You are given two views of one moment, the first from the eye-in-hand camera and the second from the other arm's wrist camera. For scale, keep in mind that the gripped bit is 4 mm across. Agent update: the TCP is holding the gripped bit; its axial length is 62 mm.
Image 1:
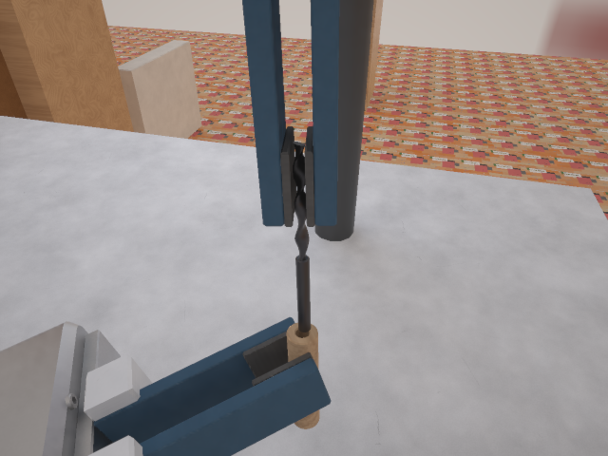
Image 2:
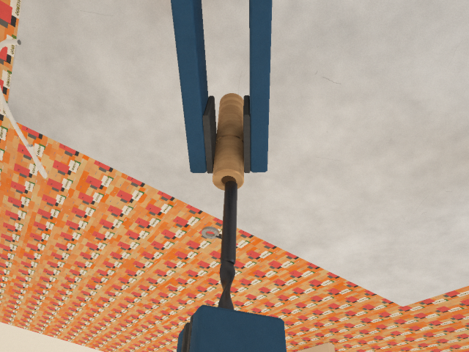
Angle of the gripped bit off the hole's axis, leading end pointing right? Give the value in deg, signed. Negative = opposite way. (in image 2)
0

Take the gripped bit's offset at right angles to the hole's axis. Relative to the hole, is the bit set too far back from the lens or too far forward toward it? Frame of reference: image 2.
Too far back from the lens, 1 mm.

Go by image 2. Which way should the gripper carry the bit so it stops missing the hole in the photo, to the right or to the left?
It should carry it to the left.
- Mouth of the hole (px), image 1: (302, 332)
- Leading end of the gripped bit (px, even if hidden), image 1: (304, 328)
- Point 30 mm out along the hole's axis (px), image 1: (298, 254)
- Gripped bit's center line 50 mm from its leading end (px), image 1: (300, 186)
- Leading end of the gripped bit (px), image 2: (231, 184)
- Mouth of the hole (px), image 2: (228, 181)
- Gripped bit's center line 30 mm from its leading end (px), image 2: (227, 272)
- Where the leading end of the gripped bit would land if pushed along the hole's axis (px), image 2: (231, 183)
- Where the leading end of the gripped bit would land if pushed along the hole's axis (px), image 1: (304, 329)
